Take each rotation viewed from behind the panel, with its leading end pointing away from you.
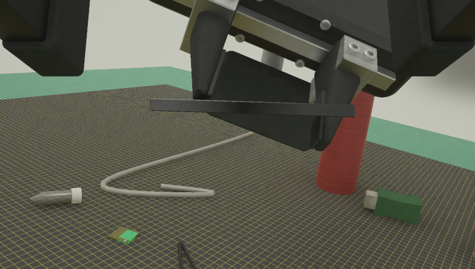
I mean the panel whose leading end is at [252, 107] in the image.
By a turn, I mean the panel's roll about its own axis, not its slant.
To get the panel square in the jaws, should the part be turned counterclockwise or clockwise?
counterclockwise
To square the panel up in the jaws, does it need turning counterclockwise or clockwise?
counterclockwise
